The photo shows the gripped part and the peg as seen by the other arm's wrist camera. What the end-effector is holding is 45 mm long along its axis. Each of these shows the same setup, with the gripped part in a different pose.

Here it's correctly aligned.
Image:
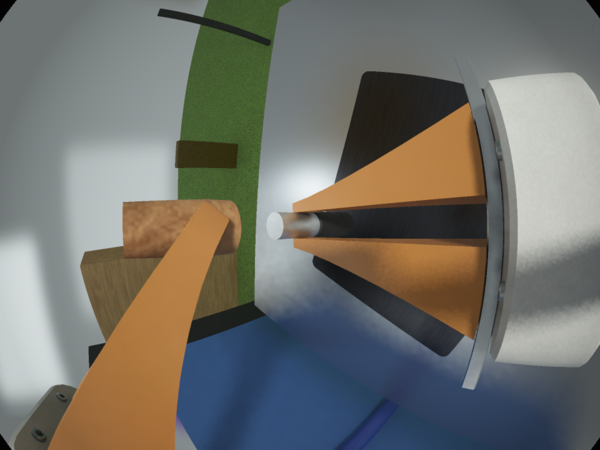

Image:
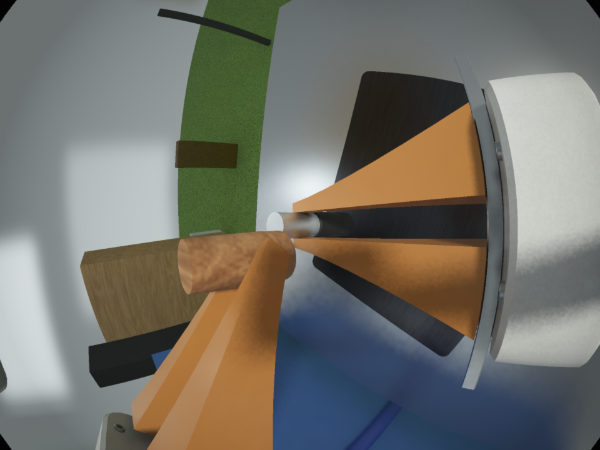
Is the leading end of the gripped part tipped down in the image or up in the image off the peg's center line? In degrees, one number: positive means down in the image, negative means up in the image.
0.0
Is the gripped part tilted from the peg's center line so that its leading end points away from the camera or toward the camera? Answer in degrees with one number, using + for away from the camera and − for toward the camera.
0.0
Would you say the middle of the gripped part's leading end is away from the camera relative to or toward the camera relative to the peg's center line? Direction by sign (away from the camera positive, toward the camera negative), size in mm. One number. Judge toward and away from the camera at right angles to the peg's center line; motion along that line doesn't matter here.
-6.3
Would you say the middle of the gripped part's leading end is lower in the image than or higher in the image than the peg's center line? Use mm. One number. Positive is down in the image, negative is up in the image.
14.3
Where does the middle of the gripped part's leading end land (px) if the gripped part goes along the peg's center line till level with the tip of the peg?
x=285, y=254

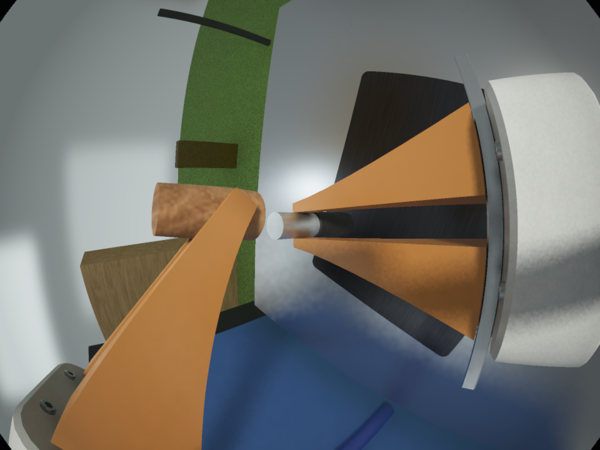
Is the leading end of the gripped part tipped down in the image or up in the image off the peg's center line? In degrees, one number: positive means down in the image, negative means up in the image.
3.3
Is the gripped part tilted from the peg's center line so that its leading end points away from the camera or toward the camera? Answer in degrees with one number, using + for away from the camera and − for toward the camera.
0.4
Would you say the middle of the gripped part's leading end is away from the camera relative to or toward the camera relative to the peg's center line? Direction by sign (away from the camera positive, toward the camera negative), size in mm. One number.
1.5
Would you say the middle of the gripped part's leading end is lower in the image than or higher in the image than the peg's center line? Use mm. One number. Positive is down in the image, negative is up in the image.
-5.0
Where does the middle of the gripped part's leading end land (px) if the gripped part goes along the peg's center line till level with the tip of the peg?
x=272, y=215

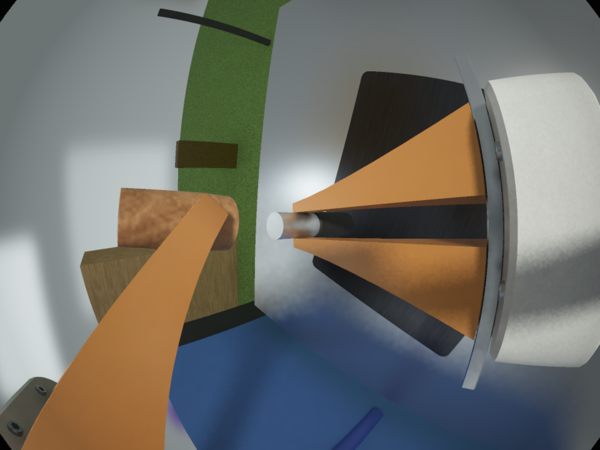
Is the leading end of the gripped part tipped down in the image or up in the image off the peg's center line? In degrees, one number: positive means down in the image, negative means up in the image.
3.8
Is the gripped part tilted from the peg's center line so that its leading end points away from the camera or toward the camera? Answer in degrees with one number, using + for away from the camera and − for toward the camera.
3.4
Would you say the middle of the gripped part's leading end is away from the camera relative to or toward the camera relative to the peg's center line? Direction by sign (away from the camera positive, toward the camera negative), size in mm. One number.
-0.3
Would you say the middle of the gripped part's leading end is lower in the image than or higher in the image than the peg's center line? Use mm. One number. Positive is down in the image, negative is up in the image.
-1.6
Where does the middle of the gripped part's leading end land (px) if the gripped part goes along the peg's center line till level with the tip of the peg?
x=274, y=222

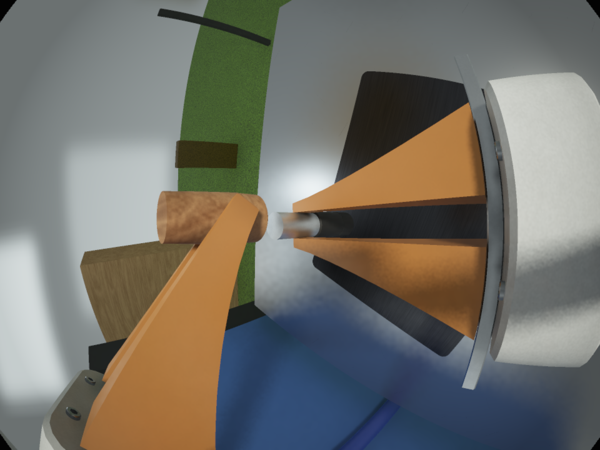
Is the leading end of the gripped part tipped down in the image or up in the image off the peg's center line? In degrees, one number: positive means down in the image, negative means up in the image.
0.9
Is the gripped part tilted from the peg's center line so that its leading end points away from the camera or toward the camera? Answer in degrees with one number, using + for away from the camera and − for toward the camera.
3.2
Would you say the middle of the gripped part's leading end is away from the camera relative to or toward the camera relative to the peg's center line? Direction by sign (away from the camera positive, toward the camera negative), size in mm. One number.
4.3
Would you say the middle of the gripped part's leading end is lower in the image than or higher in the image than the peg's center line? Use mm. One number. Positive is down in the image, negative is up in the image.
-3.8
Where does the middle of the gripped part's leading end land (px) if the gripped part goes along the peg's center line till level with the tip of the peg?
x=269, y=218

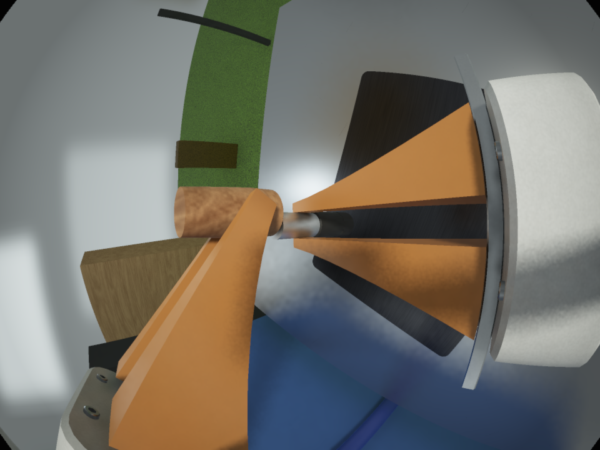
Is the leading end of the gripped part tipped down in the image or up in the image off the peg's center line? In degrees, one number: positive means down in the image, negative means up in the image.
0.0
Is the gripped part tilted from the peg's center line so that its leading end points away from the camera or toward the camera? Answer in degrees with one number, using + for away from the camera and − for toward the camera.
0.0
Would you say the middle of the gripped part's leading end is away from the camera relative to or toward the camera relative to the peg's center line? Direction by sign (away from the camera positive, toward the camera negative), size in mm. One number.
1.9
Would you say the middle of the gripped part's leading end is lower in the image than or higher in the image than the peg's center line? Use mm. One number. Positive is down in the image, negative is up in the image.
-6.4
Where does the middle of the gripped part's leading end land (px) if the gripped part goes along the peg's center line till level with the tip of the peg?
x=272, y=213

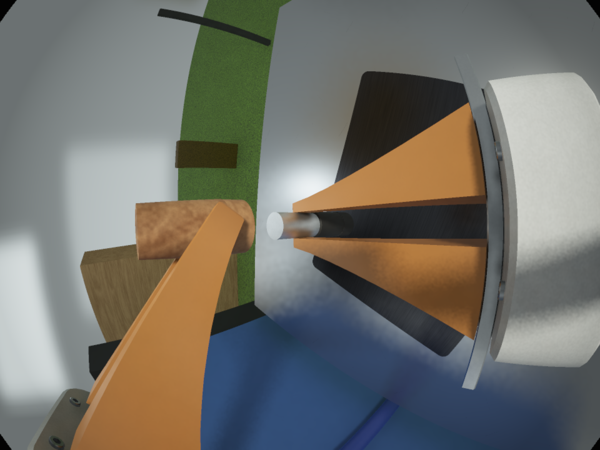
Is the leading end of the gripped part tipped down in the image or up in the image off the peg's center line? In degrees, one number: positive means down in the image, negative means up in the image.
-1.1
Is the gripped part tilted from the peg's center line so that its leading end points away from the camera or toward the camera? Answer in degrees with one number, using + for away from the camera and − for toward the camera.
-0.2
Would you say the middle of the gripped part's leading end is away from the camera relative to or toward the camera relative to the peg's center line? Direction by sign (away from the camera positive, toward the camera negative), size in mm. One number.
-2.0
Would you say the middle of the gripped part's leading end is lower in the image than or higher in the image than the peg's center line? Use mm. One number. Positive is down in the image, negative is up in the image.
-0.2
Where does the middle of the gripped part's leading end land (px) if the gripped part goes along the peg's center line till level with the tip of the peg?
x=277, y=225

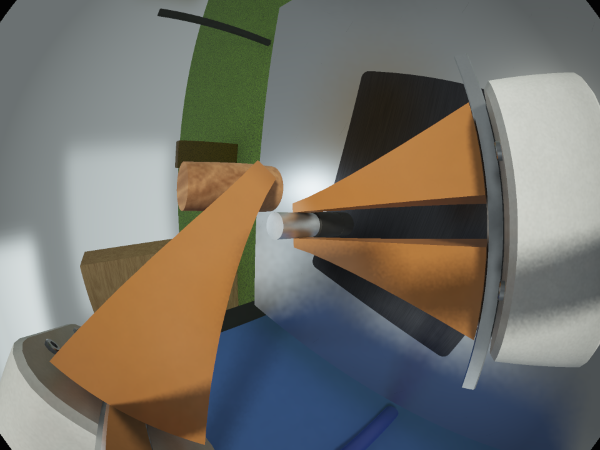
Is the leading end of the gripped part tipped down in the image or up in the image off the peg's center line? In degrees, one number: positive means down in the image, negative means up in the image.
-2.2
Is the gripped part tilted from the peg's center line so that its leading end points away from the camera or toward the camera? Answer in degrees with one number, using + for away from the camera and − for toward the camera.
-0.1
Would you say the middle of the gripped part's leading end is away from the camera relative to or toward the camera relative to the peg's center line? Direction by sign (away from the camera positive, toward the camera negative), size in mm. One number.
4.9
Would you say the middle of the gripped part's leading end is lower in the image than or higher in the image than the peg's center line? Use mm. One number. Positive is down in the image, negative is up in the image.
-18.4
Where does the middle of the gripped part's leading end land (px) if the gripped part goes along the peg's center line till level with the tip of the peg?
x=270, y=189
